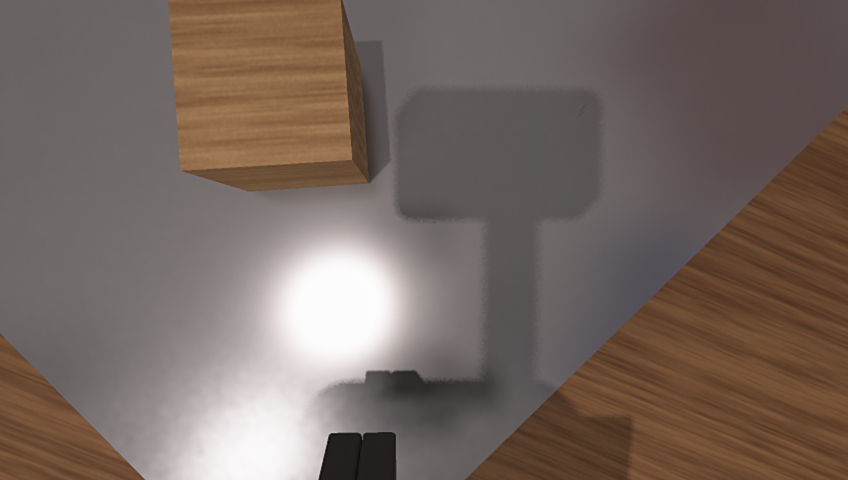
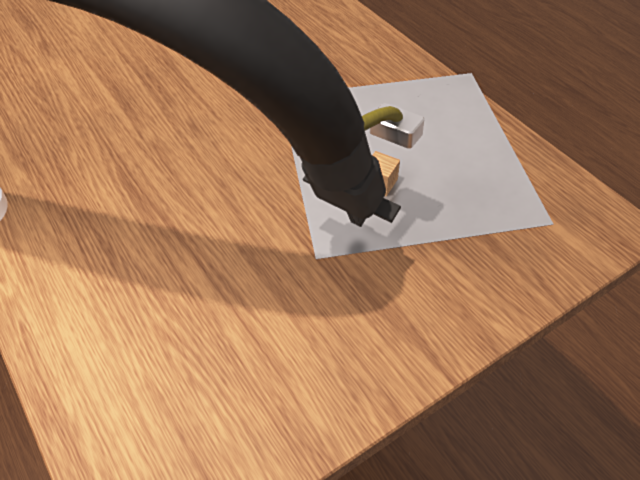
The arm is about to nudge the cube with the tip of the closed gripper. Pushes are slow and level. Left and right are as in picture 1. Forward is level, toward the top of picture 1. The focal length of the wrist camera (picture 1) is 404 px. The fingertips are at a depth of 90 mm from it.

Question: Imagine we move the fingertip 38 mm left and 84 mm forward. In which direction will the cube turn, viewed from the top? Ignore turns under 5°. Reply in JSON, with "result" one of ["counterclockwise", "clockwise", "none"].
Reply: {"result": "clockwise"}
